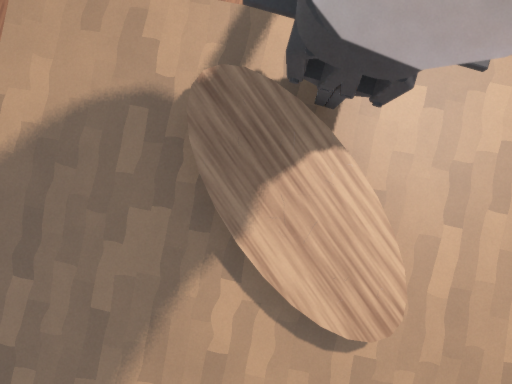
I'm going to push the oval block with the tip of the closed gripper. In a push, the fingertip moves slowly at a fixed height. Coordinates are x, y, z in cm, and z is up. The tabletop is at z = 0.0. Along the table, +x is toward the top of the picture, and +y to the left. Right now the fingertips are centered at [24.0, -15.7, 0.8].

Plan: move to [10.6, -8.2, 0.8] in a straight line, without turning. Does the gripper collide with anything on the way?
Yes.
